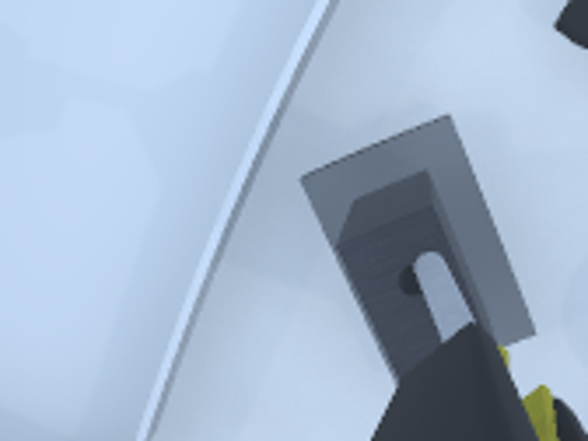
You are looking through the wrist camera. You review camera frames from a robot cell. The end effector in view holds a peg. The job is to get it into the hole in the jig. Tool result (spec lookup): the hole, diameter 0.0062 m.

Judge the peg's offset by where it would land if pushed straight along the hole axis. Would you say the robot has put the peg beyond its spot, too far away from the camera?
No
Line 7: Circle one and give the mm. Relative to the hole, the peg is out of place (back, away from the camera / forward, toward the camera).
Forward, toward the camera, 2.8 mm
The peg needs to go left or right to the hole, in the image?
Left
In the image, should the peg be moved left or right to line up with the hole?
Left
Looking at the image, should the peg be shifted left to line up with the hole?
Yes
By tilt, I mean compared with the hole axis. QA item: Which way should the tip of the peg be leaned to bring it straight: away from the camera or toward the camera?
The tip should be leaned 9° away from the camera.
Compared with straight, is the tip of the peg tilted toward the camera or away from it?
The tip is tilted 9° toward the camera.
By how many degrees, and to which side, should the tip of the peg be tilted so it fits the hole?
8° to the right
